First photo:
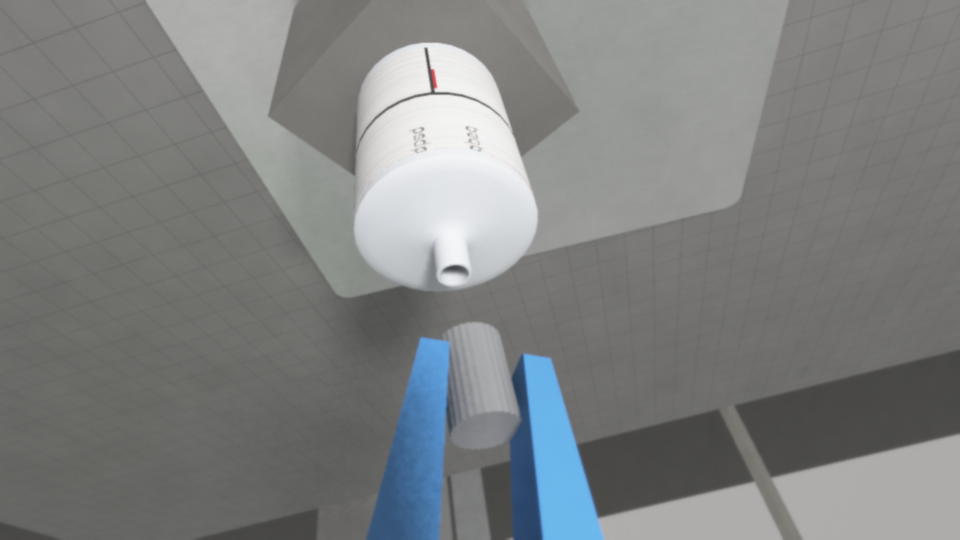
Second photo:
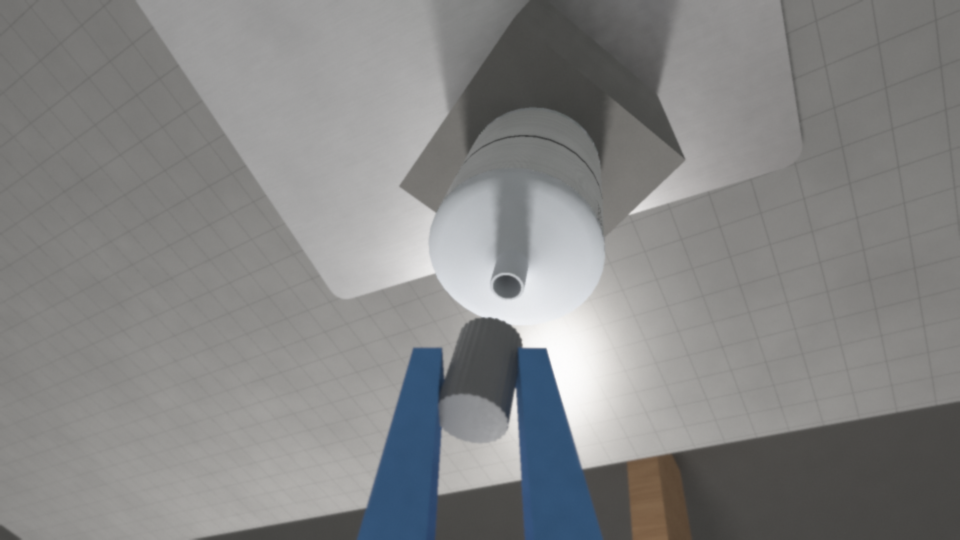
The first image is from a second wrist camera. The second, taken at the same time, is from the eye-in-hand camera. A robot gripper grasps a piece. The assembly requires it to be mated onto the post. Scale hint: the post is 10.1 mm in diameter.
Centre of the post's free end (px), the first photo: (454, 275)
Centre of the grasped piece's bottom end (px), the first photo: (468, 342)
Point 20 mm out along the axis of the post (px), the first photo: (462, 332)
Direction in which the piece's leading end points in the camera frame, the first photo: [-0.17, -0.69, 0.70]
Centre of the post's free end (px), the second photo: (506, 286)
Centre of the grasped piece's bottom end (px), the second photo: (490, 341)
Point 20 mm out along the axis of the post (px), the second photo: (496, 330)
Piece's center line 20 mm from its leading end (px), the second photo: (475, 403)
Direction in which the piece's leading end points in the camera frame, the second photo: [0.19, -0.58, 0.79]
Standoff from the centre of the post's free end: 24 mm
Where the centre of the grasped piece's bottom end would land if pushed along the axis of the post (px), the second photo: (503, 288)
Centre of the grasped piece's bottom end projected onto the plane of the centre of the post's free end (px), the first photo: (458, 273)
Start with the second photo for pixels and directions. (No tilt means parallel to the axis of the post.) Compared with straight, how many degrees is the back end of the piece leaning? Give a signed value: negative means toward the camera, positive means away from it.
+3°
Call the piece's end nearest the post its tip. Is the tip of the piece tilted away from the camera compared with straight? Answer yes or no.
no
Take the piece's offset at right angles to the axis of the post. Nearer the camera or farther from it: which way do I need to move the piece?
Nearer the camera.
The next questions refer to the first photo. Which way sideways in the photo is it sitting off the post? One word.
right
